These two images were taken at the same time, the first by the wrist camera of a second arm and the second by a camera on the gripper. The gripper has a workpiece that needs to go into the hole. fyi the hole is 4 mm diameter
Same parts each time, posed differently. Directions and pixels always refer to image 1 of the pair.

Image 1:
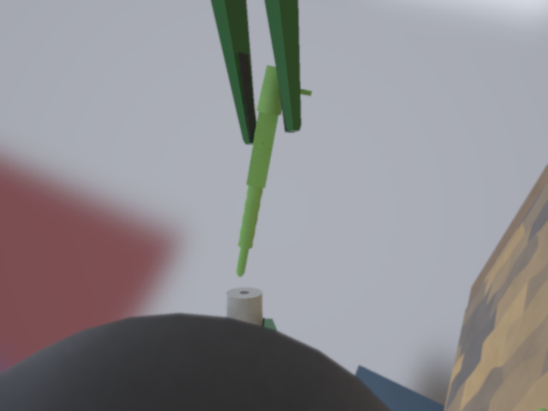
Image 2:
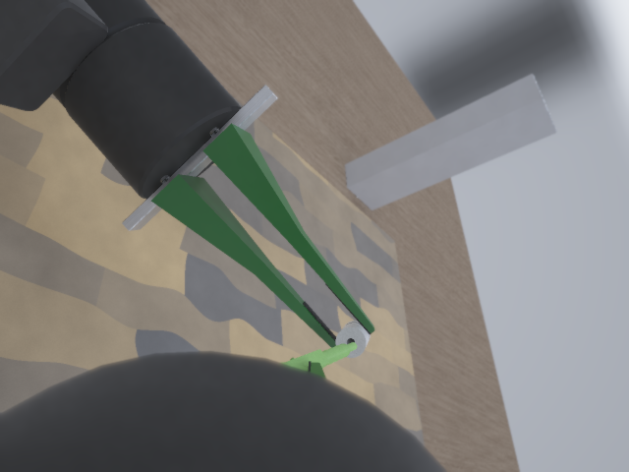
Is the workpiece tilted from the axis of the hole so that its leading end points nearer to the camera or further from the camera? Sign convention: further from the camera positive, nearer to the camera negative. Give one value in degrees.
+12
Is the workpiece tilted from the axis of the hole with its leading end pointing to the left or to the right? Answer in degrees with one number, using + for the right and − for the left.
-10
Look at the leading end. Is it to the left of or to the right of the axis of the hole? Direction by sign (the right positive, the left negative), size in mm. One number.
-1.8
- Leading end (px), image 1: (239, 276)
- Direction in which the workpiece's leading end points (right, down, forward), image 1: [-0.18, 0.94, 0.30]

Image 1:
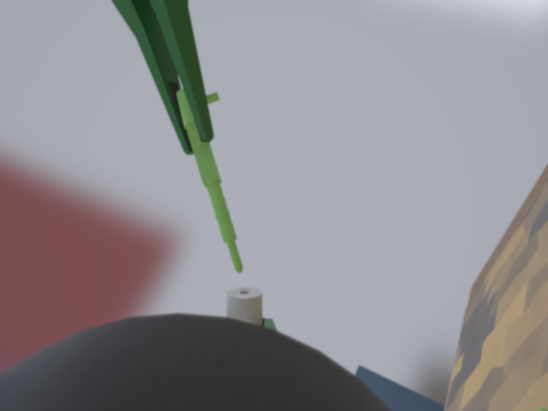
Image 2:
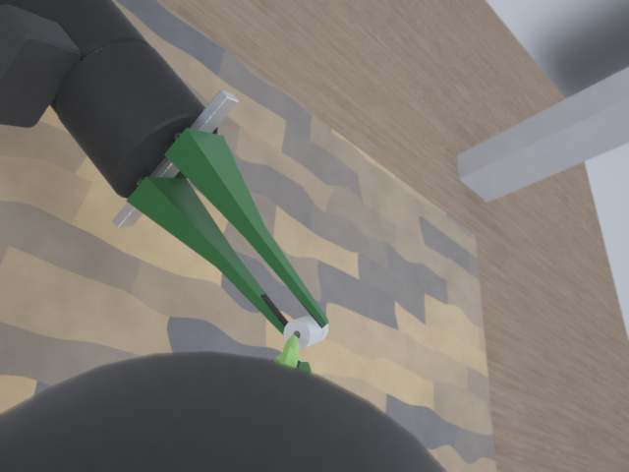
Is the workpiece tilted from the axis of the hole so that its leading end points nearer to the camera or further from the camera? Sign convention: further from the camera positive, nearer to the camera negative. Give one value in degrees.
-18
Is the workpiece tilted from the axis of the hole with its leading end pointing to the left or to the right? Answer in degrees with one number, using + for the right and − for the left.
+17
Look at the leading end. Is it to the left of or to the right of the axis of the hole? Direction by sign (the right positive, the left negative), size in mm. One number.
-1.6
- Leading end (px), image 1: (240, 272)
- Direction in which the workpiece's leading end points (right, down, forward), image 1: [0.31, 0.94, -0.16]

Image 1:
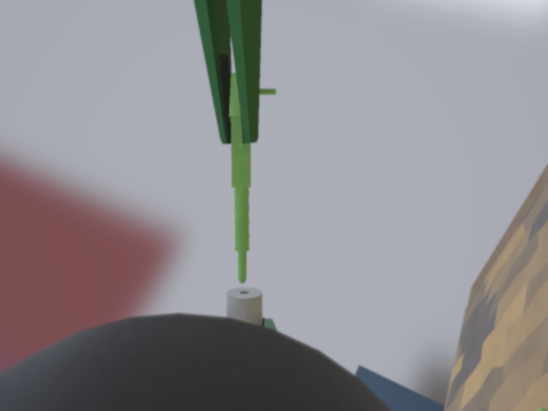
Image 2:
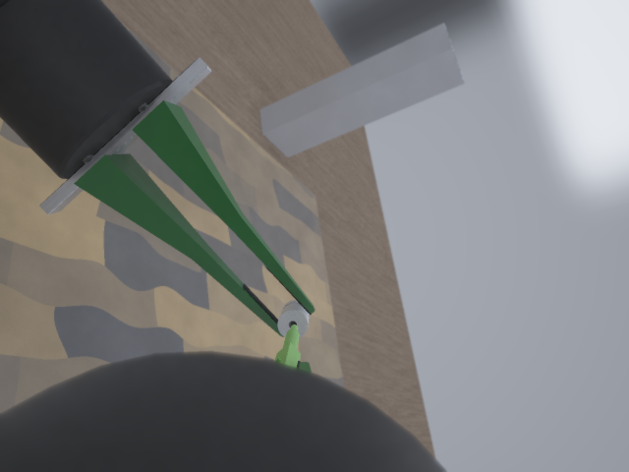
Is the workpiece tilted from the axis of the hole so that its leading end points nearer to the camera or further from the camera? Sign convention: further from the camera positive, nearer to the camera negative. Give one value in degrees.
0
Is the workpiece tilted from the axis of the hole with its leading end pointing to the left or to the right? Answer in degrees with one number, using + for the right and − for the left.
0
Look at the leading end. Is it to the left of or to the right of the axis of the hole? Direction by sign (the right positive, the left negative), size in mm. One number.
-0.8
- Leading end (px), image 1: (242, 283)
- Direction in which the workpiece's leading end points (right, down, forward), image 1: [0.00, 0.99, 0.12]
